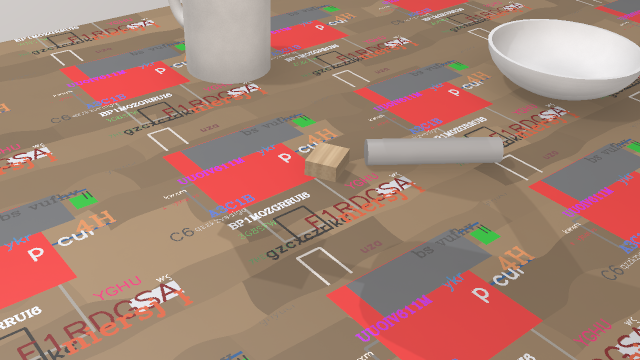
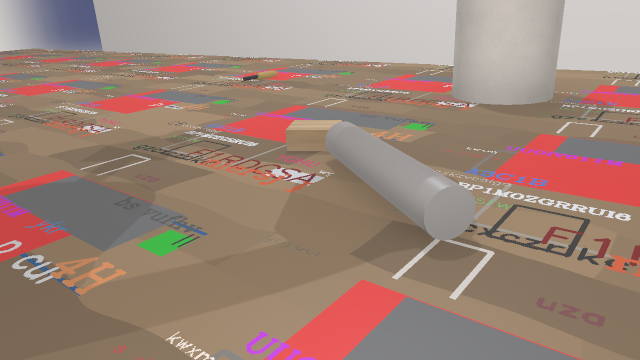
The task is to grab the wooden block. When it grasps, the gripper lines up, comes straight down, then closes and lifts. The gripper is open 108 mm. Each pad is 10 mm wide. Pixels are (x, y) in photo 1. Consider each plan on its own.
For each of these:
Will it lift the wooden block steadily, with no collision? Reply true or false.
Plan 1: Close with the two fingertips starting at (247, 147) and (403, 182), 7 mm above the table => true
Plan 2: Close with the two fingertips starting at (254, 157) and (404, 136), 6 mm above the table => false
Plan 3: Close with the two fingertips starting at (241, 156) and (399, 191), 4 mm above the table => true
